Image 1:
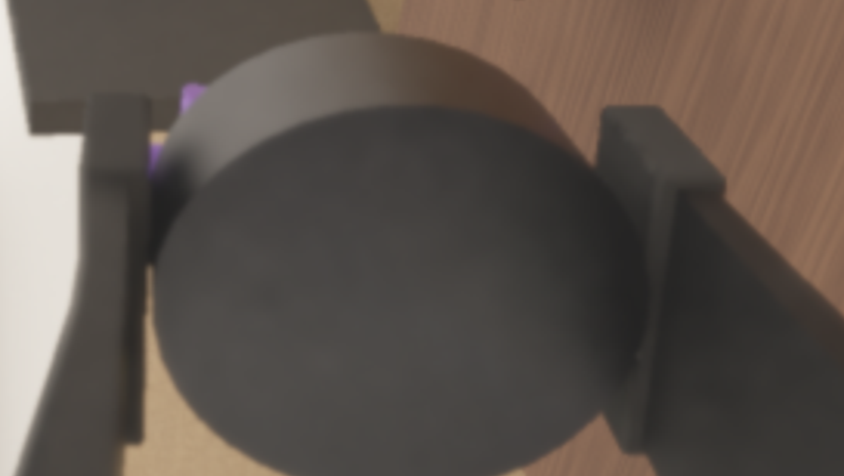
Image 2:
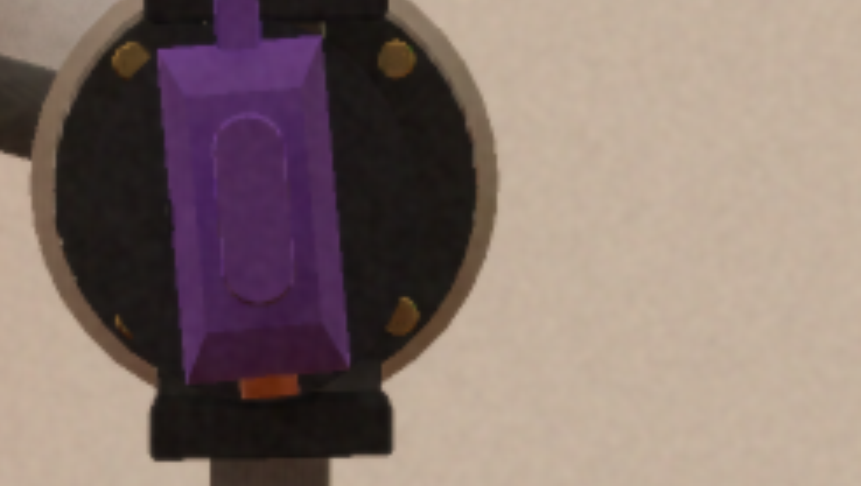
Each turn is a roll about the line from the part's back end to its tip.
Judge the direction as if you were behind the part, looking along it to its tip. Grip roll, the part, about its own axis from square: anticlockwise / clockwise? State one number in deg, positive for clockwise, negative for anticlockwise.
4

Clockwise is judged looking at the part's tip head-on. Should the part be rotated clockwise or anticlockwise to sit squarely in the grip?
clockwise

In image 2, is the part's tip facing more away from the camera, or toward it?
toward
